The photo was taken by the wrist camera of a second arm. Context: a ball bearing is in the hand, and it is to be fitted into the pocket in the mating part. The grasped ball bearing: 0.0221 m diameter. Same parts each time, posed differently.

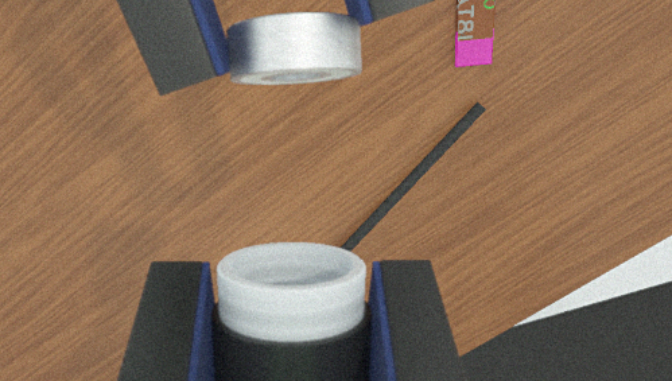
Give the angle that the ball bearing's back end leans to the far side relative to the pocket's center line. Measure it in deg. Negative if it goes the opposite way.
9

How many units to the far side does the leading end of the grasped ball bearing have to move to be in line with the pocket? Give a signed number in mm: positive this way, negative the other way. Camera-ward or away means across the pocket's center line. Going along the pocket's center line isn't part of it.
-4.7
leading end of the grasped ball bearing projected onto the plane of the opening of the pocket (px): (296, 255)

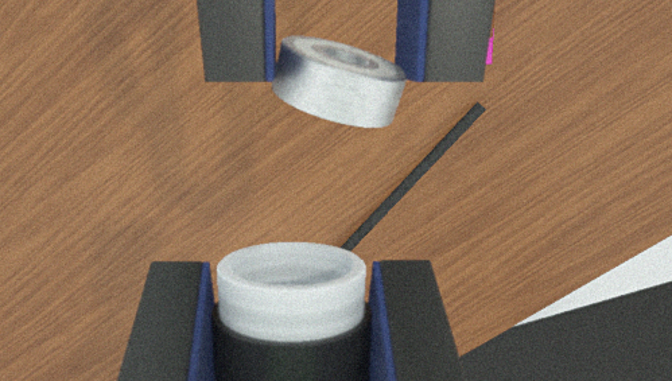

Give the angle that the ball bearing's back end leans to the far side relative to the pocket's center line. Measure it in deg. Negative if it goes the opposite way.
-11

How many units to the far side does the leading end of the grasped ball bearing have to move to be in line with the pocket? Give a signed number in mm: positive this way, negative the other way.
-8.2
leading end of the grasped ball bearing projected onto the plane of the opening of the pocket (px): (330, 249)

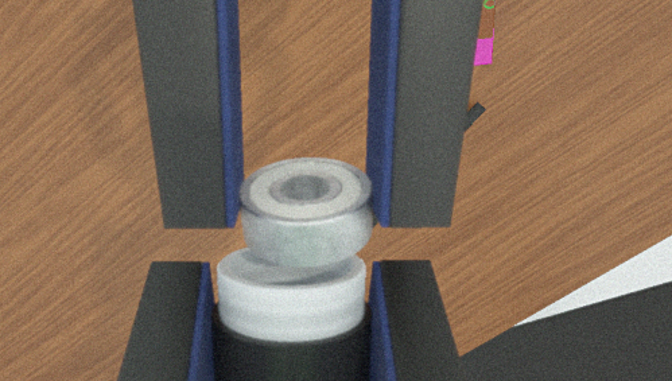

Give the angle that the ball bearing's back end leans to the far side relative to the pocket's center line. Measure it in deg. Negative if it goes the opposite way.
-17

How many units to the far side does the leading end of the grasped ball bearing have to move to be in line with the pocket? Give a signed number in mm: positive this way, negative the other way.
2.4
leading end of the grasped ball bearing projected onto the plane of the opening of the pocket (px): (307, 267)

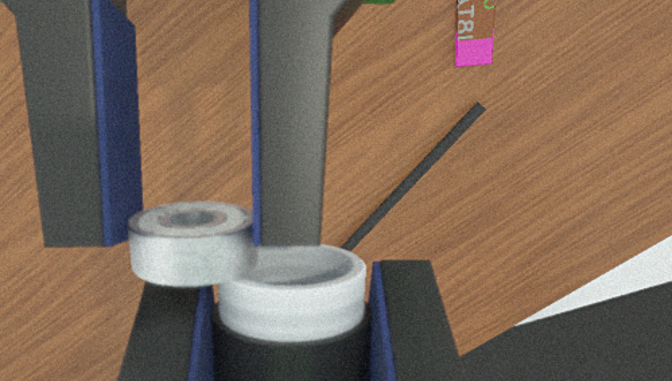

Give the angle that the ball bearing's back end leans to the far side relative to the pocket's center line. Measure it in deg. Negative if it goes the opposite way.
-2
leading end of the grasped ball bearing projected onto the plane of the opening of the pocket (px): (195, 264)

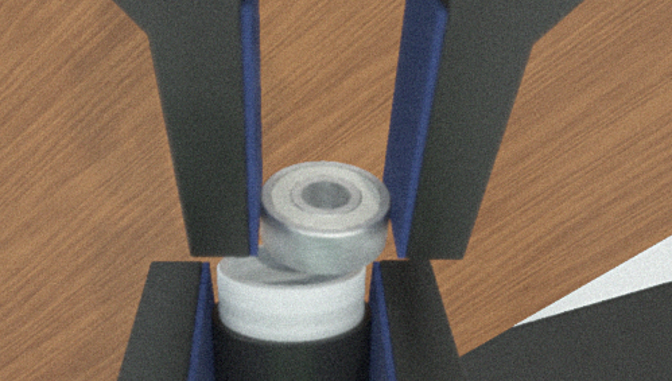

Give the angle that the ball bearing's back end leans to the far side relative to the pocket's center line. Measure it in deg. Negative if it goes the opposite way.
-21

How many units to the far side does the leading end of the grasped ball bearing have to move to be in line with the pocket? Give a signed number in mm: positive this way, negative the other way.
0.0
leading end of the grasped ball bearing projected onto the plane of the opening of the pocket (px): (323, 263)
